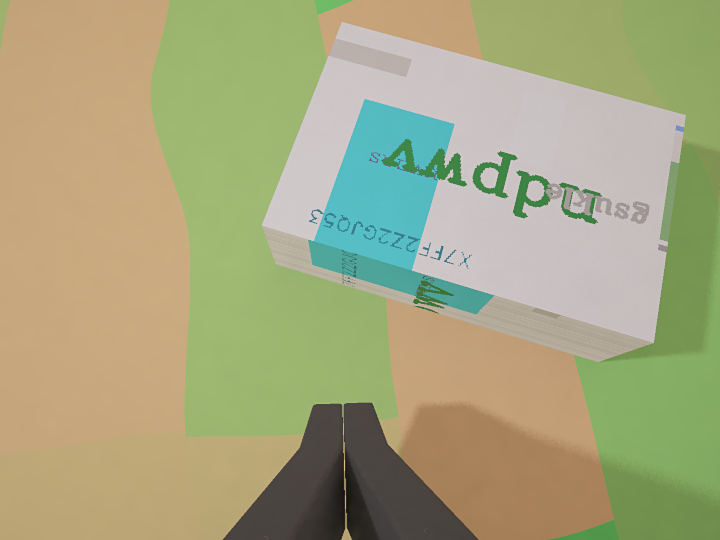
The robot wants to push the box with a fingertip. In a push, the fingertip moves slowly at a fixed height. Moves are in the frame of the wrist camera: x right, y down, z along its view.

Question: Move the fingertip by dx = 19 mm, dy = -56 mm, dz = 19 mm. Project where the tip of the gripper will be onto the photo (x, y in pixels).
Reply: (412, 219)

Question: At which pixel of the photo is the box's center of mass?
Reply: (470, 193)

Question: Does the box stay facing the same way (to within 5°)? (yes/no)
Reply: no
